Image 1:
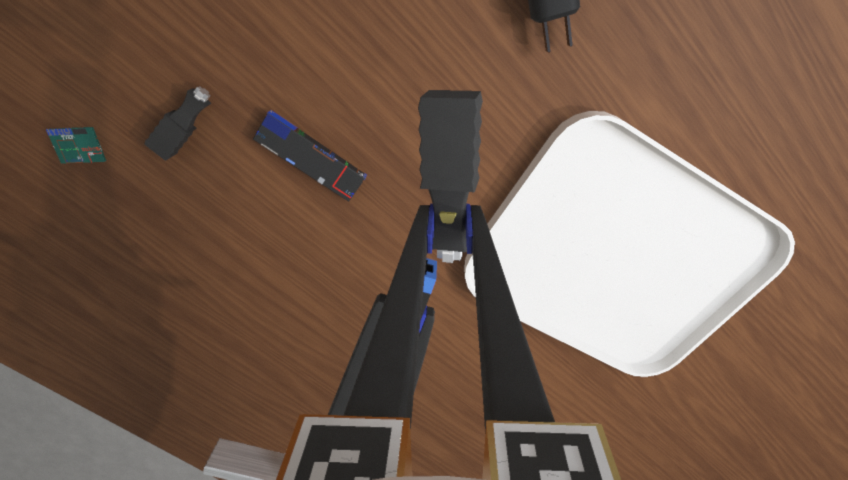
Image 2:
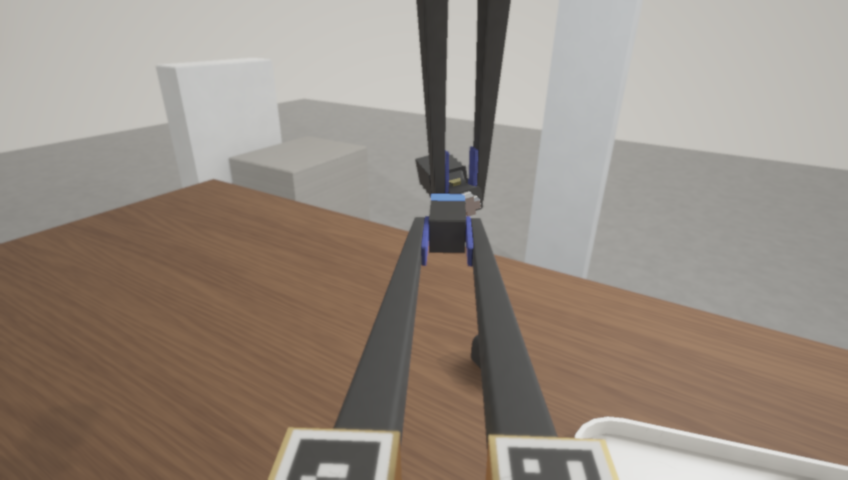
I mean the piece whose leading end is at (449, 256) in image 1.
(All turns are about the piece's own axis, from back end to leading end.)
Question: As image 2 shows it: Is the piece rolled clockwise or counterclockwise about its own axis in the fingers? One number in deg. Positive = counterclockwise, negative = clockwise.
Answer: 9.7

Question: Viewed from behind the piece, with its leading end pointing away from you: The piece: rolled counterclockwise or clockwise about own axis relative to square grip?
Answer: clockwise

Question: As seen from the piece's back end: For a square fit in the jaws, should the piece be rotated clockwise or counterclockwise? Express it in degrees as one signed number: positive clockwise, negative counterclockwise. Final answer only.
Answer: -9.7
